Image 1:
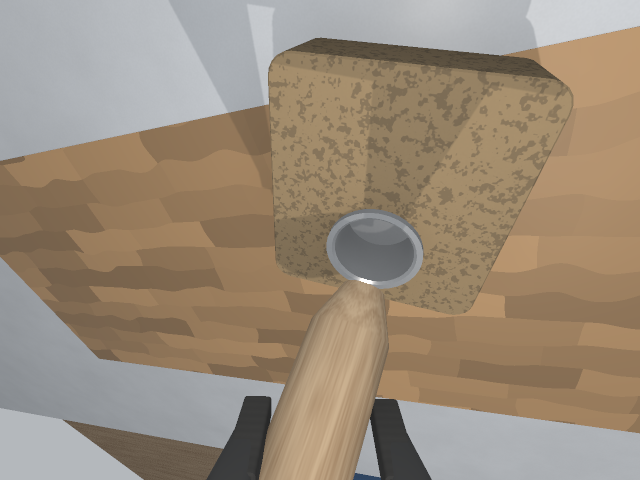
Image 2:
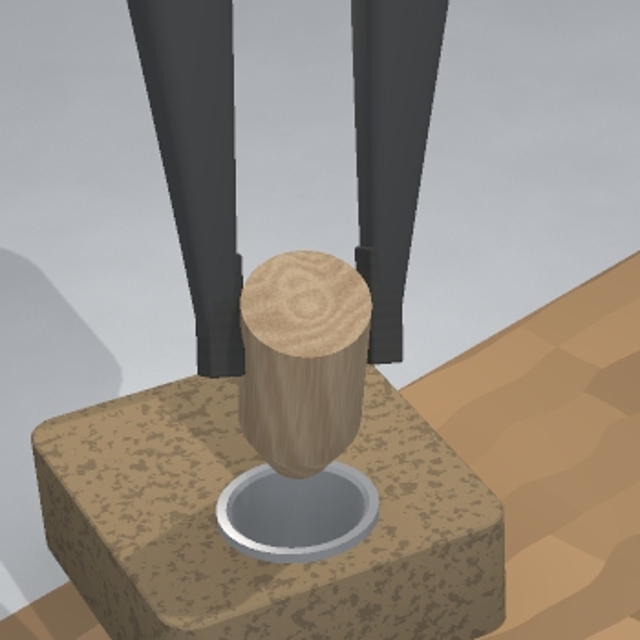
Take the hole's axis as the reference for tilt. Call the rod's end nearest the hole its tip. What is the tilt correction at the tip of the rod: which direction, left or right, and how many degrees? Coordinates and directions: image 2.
Right, 4°
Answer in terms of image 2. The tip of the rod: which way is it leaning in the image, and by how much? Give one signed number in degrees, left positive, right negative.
4°
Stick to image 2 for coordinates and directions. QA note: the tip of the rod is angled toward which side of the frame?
Left
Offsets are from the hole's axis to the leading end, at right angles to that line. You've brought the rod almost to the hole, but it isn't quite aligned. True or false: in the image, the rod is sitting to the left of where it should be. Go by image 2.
False
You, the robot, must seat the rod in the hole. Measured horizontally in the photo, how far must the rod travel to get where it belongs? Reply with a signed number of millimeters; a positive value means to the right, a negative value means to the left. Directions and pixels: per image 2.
-1.0 mm
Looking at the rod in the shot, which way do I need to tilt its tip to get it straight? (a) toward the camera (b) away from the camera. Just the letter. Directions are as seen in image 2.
a
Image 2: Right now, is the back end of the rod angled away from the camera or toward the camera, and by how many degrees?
Toward the camera, 24 degrees
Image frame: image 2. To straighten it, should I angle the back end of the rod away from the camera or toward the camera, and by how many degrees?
Away from the camera, 24 degrees
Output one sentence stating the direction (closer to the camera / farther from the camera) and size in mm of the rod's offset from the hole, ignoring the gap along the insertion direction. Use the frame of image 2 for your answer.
The rod is 2.8 mm closer to the camera.
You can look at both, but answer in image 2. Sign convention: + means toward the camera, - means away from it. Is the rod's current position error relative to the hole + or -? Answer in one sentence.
The error is +.
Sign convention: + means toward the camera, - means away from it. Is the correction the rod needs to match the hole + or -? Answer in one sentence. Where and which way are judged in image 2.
The correction is -.
